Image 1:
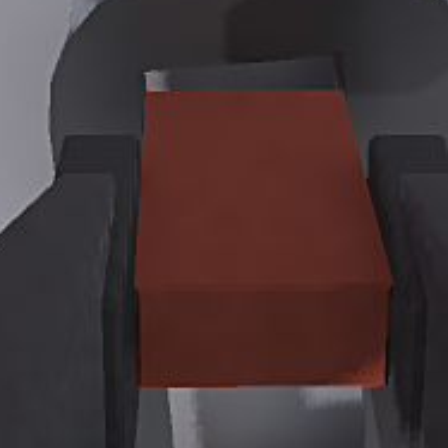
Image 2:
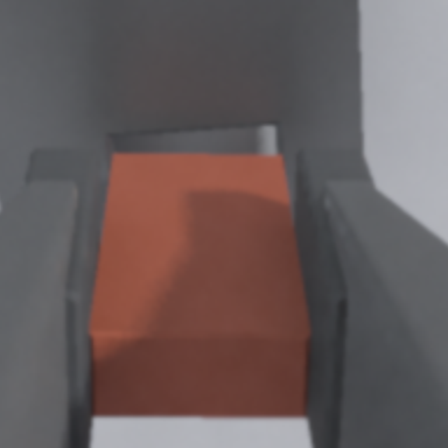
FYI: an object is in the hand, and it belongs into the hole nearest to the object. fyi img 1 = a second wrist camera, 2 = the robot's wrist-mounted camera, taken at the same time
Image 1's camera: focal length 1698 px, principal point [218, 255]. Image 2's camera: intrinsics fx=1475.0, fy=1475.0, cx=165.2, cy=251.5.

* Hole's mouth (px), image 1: [242, 108]
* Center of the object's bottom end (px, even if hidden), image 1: [243, 130]
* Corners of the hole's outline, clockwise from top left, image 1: [143, 74], [335, 58], [340, 141], [152, 156]
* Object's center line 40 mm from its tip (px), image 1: [260, 305]
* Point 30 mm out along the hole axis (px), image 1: [253, 221]
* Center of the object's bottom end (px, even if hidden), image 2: [197, 188]
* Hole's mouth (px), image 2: [196, 168]
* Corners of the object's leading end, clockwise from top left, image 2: [117, 156], [278, 157], [275, 219], [118, 218]
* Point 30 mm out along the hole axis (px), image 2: [196, 272]
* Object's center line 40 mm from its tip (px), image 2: [198, 347]
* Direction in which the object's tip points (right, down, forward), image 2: [0.02, -0.41, 0.91]
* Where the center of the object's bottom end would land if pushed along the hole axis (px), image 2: [197, 168]
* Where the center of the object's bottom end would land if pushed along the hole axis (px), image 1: [241, 108]

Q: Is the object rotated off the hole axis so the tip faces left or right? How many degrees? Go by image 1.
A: 0°

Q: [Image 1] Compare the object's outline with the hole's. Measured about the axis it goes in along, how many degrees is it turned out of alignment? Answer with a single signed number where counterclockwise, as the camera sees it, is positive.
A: -5 degrees

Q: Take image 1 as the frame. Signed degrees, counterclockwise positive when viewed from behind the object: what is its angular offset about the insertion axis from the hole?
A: -5
